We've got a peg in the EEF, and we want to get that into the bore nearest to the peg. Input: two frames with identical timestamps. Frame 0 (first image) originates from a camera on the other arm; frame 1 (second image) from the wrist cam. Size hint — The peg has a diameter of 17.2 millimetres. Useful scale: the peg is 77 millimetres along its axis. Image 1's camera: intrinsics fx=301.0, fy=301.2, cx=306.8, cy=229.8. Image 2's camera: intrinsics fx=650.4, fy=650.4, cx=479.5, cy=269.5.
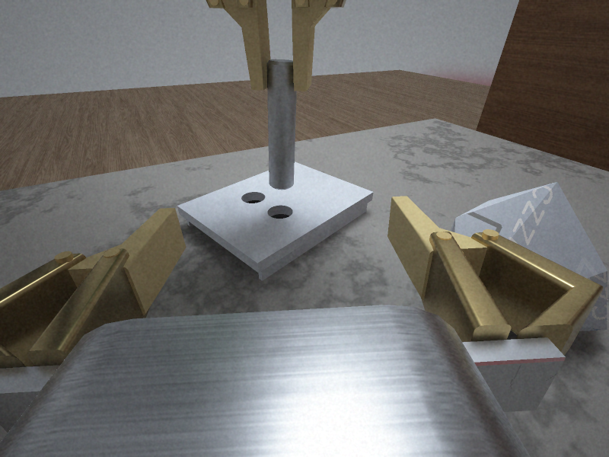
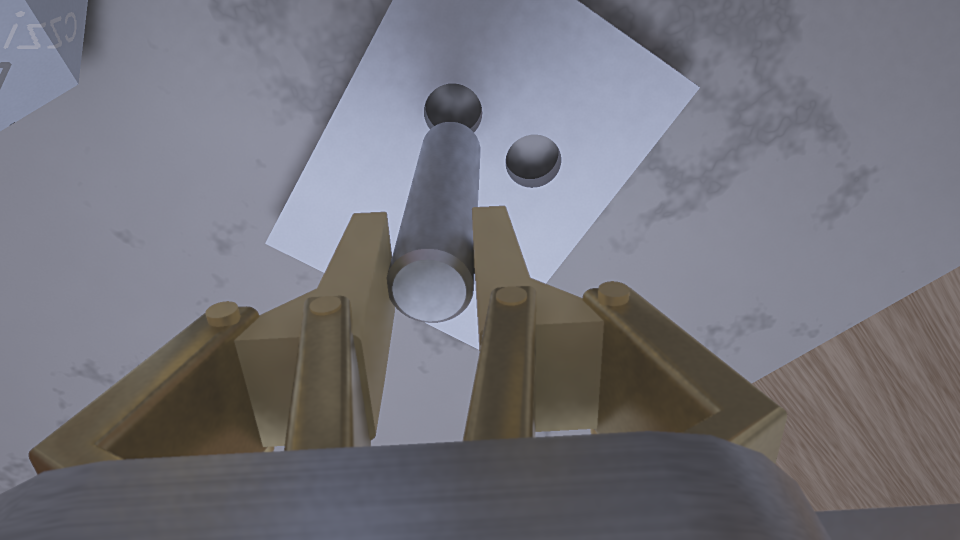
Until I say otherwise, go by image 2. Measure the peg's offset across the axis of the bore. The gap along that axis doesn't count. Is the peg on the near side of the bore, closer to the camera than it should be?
No

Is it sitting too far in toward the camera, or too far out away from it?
Too far out away from it

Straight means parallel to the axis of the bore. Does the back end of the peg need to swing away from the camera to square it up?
No

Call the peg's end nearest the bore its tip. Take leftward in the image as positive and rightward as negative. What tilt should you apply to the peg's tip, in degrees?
2°
